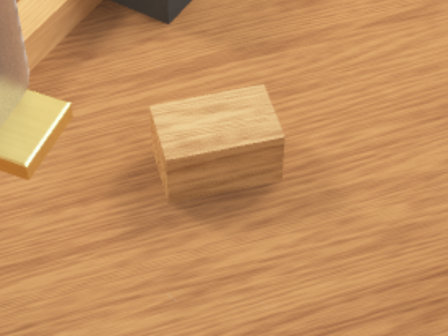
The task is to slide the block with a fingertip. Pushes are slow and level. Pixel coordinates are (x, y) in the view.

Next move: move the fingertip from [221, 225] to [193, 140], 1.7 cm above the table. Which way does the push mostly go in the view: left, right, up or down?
up

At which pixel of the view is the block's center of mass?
[216, 143]

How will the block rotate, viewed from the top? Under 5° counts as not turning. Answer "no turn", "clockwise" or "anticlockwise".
clockwise
